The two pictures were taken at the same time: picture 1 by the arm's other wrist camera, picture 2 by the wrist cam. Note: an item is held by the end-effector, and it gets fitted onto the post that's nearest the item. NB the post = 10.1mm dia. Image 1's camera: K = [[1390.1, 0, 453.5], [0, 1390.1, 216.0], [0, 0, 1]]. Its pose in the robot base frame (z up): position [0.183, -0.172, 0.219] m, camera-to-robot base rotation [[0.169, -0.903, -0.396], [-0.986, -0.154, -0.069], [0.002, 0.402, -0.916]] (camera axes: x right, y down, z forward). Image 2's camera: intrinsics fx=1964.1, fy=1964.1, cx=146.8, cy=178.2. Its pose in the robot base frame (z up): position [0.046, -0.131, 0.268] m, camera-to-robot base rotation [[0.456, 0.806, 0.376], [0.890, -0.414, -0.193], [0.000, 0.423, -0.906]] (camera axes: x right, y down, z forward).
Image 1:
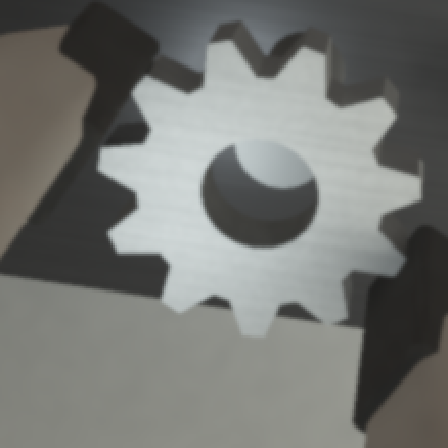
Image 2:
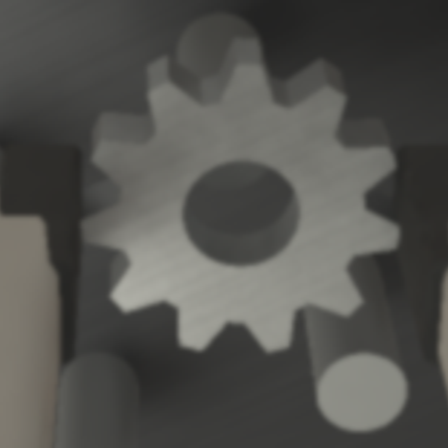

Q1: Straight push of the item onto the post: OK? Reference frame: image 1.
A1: Yes. It's lined up and straight, so guide it straight on.
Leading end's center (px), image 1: (268, 168)
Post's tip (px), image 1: (281, 145)
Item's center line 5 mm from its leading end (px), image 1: (262, 186)
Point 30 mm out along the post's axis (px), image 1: (244, 263)
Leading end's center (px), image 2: (238, 183)
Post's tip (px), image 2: (228, 146)
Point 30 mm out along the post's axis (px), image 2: (240, 277)
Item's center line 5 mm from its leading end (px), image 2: (240, 204)
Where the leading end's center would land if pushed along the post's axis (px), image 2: (234, 149)
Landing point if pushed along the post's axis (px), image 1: (278, 139)
